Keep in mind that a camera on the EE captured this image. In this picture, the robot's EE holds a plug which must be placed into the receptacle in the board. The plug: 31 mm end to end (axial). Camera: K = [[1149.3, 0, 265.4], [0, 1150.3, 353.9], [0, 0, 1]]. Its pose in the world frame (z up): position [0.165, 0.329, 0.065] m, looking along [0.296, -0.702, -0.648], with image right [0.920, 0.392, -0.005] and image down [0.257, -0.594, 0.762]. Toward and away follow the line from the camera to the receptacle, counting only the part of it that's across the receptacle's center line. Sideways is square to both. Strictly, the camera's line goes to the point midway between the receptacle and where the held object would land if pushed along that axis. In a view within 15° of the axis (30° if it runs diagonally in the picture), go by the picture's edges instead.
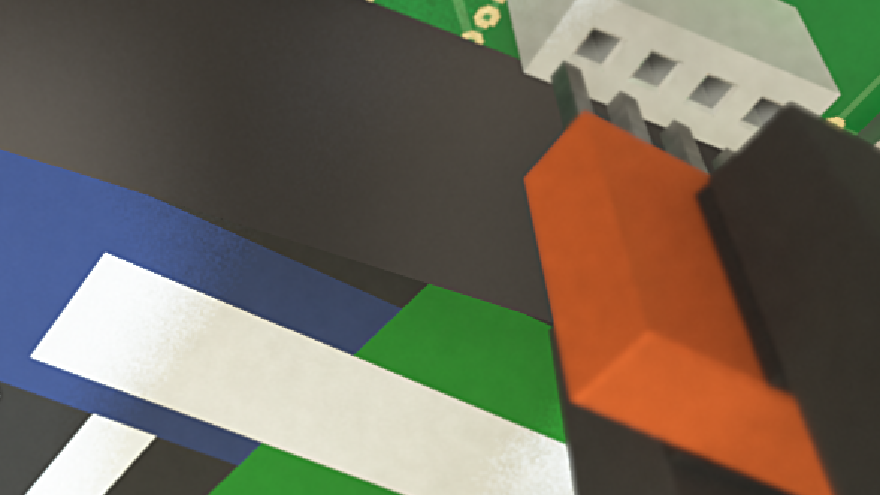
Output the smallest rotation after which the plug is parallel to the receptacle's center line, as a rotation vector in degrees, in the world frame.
[3, 3, 0]
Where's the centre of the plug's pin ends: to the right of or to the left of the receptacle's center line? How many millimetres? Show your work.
Leading end at [648, 116], receptacle at [683, 83]
Gap along the axis ≈ 2.8 mm
Pushed straight in, it lands at [640, 93]
Its miss has a component of 44.0 px left
Scale that way ≈ 14.43 px/mm
Offset = 44.0 / 14.43 = 3.0 mm
So: left, 3.0 mm
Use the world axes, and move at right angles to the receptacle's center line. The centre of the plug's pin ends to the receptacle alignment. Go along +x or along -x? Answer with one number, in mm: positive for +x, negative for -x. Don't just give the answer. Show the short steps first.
Move right ≈ 3.1 mm, along [0.61, 0.79, 0.00]
Move to the far side ≈ 0.6 mm, along [0.79, -0.61, 0.00]
x: 3.1 × 0.61 + 0.6 × 0.79 = 2.4 mm
So: +2.4
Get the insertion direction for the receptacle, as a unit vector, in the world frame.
[0.00, 0.00, -1.00]
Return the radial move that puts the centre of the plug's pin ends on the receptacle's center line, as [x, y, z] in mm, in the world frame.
[2.4, 2.0, 0.0]
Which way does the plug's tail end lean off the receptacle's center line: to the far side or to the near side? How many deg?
near side, 4°
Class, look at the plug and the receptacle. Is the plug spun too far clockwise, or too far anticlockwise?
clockwise
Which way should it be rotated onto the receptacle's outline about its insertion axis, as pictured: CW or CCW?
CCW
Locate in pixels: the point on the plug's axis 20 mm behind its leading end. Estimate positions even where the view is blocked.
[714, 304]
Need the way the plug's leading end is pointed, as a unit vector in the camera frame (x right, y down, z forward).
[0.03, -0.72, 0.70]
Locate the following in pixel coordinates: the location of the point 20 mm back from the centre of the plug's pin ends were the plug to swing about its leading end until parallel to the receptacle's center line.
[716, 318]
